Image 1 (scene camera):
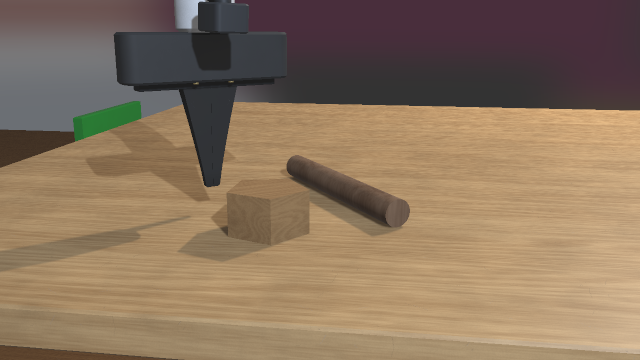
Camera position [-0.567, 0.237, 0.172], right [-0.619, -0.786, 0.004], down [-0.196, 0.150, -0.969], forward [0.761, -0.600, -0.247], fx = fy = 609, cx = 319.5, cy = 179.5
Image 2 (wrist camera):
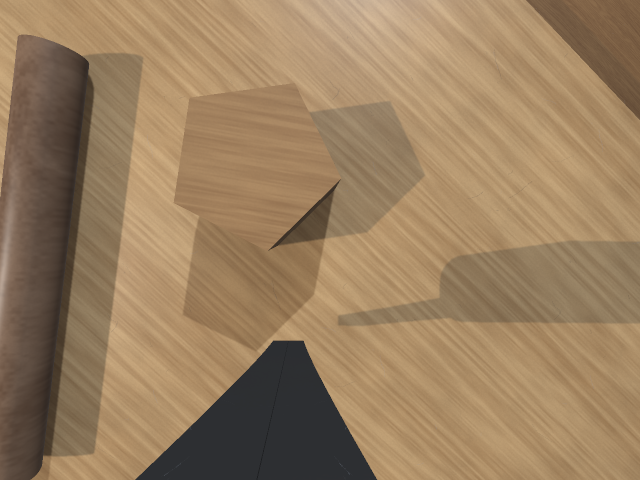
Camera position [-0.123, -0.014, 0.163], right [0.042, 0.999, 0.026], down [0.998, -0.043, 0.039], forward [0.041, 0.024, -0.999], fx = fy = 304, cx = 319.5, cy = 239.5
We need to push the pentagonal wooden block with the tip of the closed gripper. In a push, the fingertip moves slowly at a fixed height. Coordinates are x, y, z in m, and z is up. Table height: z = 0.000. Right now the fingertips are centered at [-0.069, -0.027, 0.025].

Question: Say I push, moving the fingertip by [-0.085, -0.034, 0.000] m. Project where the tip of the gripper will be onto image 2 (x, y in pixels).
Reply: [204, 162]

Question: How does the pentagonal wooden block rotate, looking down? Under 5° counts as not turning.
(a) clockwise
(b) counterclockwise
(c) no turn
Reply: a

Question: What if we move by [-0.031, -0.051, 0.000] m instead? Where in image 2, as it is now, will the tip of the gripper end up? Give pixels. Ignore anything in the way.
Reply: [173, 284]
